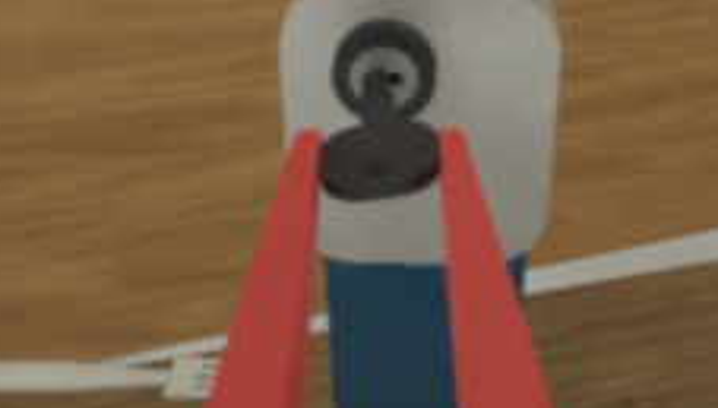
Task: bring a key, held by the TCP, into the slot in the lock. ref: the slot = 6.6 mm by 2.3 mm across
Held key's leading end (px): x=379, y=71
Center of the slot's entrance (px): x=383, y=78
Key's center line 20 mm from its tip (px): x=379, y=126
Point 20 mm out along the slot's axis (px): x=376, y=133
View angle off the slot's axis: 26°
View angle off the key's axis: 26°
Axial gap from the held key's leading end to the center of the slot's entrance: 0.2 mm
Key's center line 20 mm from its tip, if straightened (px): x=372, y=126
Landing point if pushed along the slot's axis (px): x=379, y=70
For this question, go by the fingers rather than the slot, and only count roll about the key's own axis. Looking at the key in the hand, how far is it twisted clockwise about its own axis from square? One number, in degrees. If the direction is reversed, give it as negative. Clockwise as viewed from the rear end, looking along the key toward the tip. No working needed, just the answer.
-7
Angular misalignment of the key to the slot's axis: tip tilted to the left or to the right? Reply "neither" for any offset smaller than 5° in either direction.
neither
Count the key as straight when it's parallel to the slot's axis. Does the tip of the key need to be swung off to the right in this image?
Yes.
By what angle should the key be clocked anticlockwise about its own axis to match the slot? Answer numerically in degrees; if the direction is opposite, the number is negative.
-7
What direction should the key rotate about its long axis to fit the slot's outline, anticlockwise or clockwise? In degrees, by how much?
Clockwise, 7°
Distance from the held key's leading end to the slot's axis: 1.7 mm
